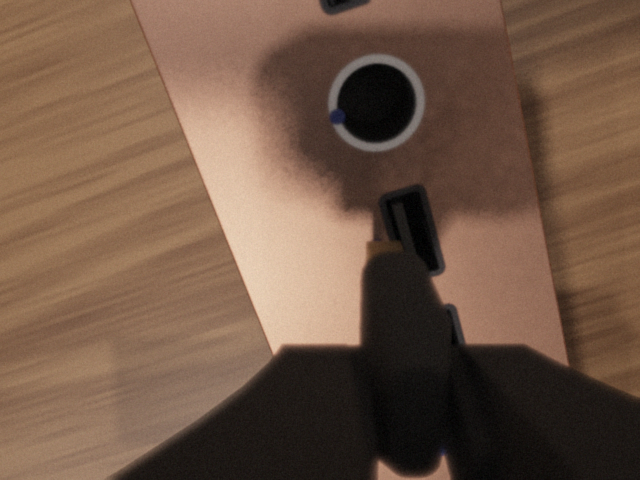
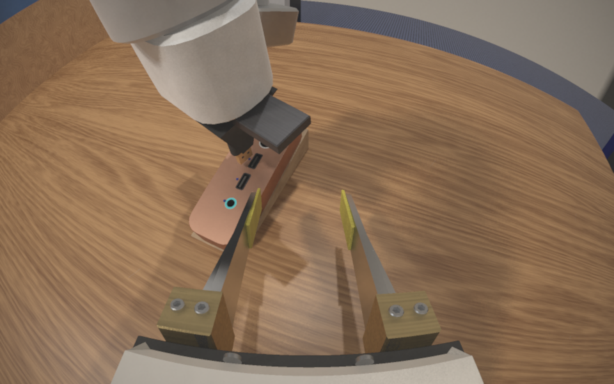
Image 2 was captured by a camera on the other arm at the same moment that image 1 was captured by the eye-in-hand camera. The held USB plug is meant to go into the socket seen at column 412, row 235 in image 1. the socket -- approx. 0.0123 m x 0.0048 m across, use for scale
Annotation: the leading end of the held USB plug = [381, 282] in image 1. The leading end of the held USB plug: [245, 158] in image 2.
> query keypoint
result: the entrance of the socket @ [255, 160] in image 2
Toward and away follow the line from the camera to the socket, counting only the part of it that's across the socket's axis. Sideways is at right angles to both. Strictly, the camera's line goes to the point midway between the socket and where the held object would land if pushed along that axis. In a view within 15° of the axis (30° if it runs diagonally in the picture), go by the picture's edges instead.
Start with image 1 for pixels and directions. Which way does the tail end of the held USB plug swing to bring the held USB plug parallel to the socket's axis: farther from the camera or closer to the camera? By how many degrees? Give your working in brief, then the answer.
If it were straight, the held USB plug would be seen about 27° from end-on
It's seen about 23° from end-on
Its tail end leans 27 - 23 = 4° closer to the camera, so its tip points farther from the camera
=> Farther, 4°

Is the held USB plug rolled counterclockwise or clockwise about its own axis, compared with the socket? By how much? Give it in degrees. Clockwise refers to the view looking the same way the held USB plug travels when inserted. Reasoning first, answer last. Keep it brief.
Across its tip, its midline runs from [364, 282] to [398, 282]
Matched to the socket, that would run from [365, 287] to [398, 278]
So it's rolled about 17° clockwise
=> Clockwise, 17°

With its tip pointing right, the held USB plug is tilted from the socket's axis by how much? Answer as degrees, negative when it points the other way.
-1

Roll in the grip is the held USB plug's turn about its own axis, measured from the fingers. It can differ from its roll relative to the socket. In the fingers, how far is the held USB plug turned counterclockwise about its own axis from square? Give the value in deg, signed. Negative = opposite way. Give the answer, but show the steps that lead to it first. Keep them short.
Across its tip, its midline runs from [364, 282] to [398, 282]
Square in the fingers, that would run from [364, 282] to [398, 282]
So it's rolled about 0°
=> 0

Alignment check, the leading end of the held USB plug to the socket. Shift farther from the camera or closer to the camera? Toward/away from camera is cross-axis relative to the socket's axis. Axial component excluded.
Closer

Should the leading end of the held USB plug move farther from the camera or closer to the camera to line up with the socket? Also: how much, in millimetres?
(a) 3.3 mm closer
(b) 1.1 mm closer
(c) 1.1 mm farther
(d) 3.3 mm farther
a

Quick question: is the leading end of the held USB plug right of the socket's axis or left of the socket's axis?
Left

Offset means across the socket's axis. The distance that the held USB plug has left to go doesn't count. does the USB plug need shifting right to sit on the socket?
yes
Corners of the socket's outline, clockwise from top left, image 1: [384, 199], [419, 189], [440, 269], [406, 278]
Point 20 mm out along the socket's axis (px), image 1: [438, 304]
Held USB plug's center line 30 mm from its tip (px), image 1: [414, 415]
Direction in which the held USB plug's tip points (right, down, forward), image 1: [0.00, -0.32, 0.95]
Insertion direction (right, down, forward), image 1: [0.00, -0.38, 0.93]
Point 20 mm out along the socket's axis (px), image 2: [249, 144]
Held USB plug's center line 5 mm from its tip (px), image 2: [243, 154]
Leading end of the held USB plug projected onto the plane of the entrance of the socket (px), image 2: [246, 162]
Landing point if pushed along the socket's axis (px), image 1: [378, 267]
